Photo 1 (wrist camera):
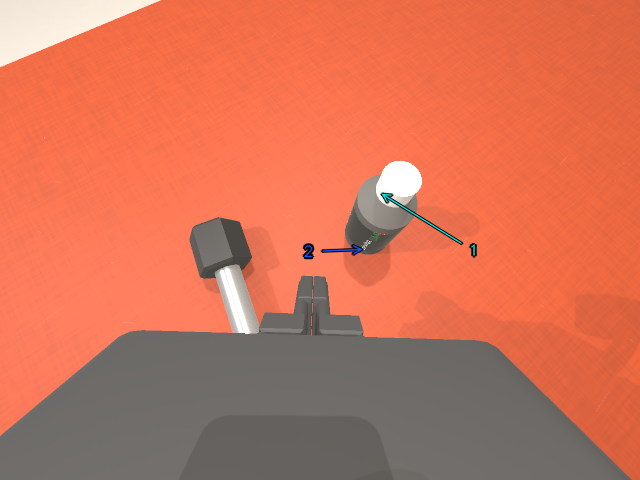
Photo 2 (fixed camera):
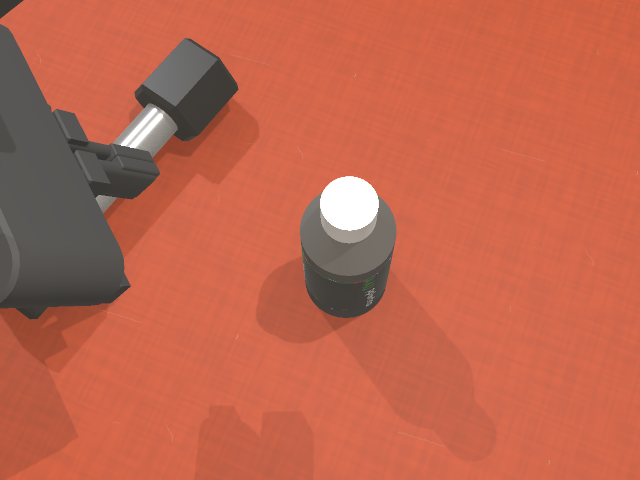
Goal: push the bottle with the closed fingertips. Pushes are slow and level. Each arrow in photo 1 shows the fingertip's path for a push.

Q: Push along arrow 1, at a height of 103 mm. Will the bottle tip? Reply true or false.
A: true
